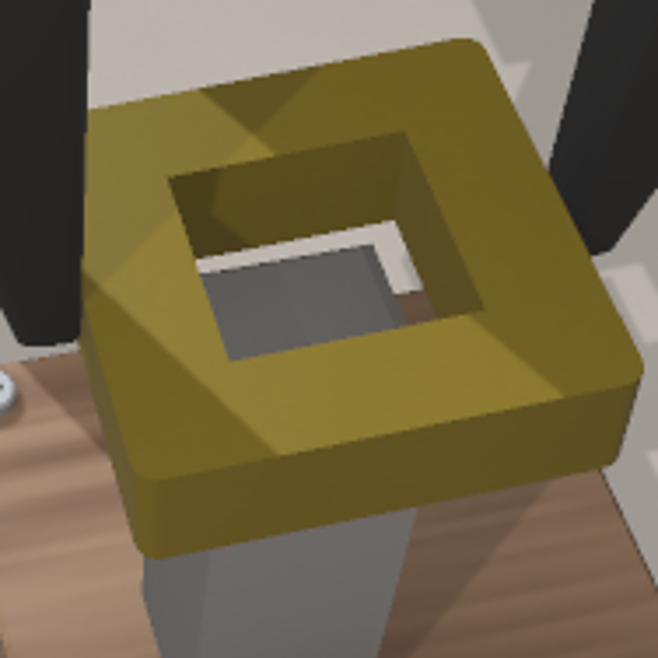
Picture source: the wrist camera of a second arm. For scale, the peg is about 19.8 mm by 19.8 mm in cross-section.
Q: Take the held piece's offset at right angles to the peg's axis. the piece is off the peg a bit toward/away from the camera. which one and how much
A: toward, 3 mm

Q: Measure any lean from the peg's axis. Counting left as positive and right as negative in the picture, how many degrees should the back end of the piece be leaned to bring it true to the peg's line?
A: -4°

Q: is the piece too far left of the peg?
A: no

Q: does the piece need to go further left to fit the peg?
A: yes
